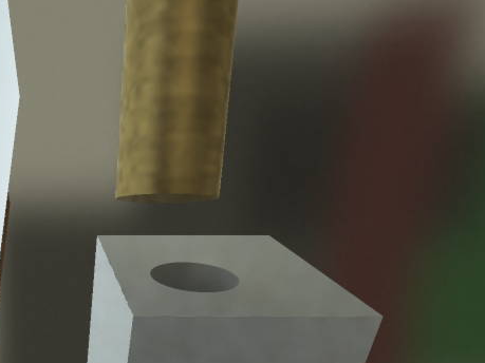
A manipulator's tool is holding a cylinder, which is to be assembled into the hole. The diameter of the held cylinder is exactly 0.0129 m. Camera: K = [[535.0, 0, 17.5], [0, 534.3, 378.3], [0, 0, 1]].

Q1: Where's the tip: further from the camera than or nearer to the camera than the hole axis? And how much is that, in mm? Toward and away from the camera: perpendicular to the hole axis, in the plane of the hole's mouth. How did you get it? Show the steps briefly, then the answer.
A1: Tip at [166, 198], hole at [193, 276]
Gap along the axis ≈ 13.6 mm
Pushed straight in, it lands at [152, 296]
Its miss has a component of 24.6 px nearer to the camera
Scale that way ≈ 2.38 px/mm
Offset = 24.6 / 2.38 = 10.3 mm
Final answer: 10.3 mm nearer
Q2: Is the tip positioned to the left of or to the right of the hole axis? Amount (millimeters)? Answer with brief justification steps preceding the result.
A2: Tip at [166, 198], hole at [193, 276]
Gap along the axis ≈ 13.6 mm
Pushed straight in, it lands at [152, 296]
Its miss has a component of 37.7 px to the left
Scale that way ≈ 6.95 px/mm
Offset = 37.7 / 6.95 = 5.4 mm
Final answer: 5.4 mm left
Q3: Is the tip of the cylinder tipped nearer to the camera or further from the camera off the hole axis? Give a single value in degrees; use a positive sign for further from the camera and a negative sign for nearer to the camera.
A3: -17
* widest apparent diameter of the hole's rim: 89 px
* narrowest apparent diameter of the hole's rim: 29 px
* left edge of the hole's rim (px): [150, 271]
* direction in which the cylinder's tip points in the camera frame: [-0.01, 0.97, 0.24]
